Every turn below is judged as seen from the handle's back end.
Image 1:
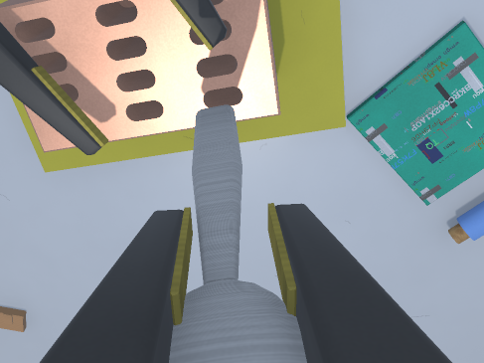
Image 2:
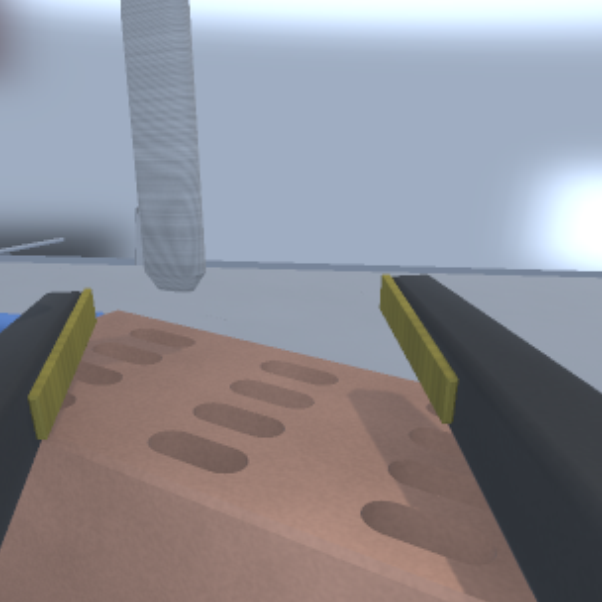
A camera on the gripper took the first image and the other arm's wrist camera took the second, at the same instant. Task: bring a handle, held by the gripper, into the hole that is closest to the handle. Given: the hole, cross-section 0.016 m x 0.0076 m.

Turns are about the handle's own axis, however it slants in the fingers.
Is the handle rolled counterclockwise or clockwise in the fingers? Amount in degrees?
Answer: Counterclockwise, 7°
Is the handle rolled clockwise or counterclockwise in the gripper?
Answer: Counterclockwise
